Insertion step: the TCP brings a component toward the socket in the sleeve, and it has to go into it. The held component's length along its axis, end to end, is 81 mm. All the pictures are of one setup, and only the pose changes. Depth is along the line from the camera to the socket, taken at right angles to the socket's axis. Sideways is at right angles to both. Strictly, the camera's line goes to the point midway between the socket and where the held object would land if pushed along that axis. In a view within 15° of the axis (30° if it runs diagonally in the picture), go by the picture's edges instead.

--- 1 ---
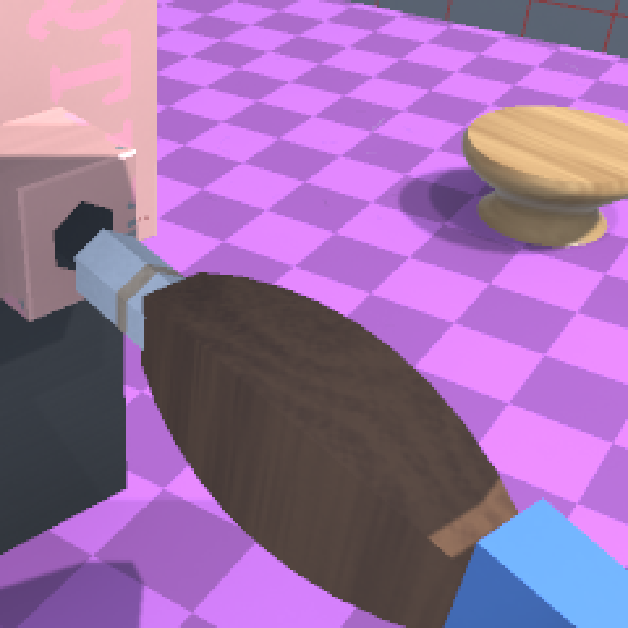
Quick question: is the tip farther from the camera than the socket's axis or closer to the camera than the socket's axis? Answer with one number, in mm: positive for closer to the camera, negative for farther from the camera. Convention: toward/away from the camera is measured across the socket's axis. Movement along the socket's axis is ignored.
-1

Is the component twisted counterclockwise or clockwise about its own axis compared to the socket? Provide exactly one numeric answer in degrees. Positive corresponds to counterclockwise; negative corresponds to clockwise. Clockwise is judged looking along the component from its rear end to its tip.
1

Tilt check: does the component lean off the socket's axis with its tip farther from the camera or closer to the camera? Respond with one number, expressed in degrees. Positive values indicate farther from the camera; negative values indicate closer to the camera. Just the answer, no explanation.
-3

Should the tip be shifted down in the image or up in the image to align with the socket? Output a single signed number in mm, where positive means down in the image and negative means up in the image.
-1

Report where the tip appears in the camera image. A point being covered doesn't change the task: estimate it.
(102, 260)

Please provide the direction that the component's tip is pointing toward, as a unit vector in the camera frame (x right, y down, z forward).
[-0.59, -0.56, 0.59]

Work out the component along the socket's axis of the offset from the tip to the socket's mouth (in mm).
3 mm

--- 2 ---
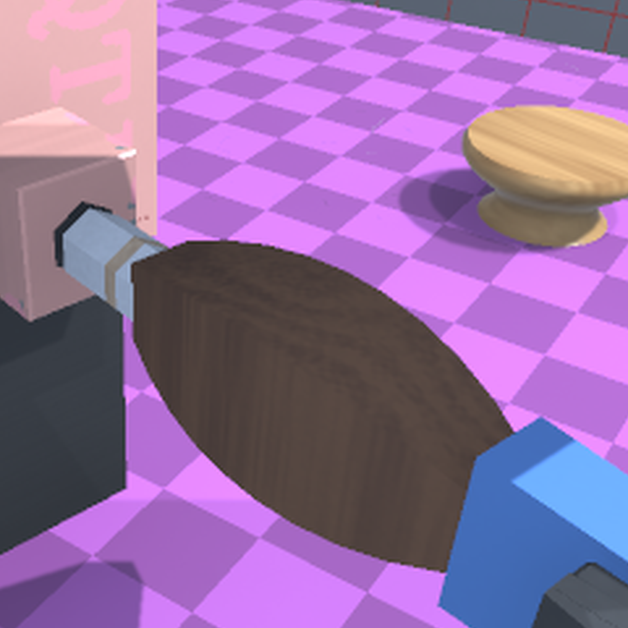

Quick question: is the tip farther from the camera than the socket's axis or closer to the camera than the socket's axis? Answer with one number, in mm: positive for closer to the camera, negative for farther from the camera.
0

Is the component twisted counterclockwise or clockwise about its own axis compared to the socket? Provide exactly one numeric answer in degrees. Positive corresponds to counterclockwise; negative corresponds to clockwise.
0

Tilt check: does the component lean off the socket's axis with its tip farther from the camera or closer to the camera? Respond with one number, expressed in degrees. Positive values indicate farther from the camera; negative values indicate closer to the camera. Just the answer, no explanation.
0

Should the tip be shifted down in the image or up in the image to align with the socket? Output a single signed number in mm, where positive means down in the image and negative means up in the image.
0

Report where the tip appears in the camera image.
(90, 242)

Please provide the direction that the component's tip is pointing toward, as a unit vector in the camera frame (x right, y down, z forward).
[-0.60, -0.49, 0.63]

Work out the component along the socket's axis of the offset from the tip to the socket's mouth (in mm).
1 mm

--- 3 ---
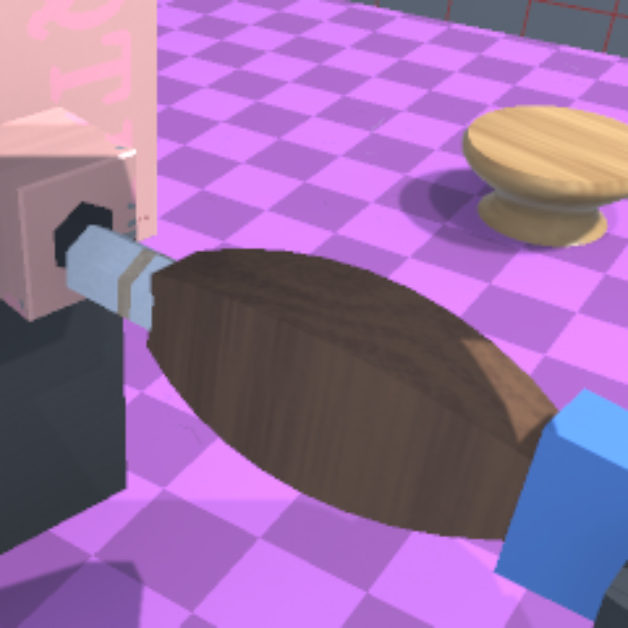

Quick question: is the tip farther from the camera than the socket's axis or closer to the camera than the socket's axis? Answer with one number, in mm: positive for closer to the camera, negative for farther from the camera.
-2

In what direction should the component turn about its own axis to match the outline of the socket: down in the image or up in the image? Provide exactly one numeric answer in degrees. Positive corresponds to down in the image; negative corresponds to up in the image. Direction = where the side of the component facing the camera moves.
4

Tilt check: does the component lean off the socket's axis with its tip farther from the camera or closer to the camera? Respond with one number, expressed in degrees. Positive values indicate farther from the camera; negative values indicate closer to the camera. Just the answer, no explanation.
-7

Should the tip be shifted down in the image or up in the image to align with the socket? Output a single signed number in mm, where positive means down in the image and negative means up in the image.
-2

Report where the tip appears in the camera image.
(89, 257)

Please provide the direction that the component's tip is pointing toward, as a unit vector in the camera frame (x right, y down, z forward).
[-0.73, -0.42, 0.53]

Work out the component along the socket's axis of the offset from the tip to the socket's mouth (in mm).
1 mm
